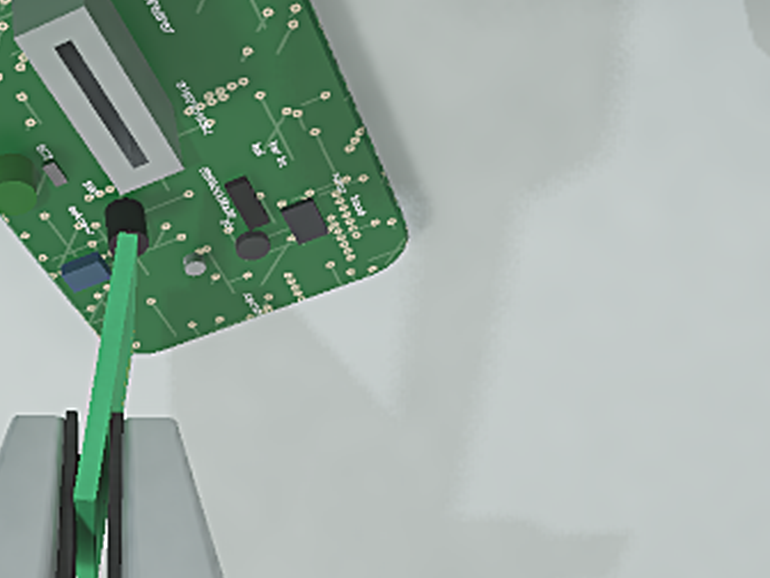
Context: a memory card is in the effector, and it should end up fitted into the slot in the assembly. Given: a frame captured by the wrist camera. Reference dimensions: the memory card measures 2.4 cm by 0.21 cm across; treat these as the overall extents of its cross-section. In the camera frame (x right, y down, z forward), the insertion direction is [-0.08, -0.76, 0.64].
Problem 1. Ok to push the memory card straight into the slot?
No. Tilt the memory card's rear end 13.4 degrees right and 5.2 degrees to the near side, pivoting on its leading end. Twist it 26.2 degrees counterclockwise, as seen from its rear end. Then guide it straight in.
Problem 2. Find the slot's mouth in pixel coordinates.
(103, 107)
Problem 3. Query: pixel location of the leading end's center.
(126, 295)
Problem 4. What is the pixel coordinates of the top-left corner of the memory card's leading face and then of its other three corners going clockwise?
(119, 231), (138, 233), (133, 350), (116, 348)
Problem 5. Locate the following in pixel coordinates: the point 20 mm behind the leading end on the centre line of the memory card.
(102, 446)
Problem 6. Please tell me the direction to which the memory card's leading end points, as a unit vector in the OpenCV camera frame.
[0.14, -0.82, 0.55]
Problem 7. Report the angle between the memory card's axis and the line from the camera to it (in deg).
55.8
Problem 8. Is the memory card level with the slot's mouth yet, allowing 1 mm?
No
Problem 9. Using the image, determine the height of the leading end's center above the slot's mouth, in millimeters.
33.1
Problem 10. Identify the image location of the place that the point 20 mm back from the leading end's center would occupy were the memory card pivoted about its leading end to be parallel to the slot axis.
(144, 436)
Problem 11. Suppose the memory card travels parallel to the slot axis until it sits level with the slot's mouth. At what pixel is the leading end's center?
(103, 108)
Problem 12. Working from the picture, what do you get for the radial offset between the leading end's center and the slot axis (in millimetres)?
0.1
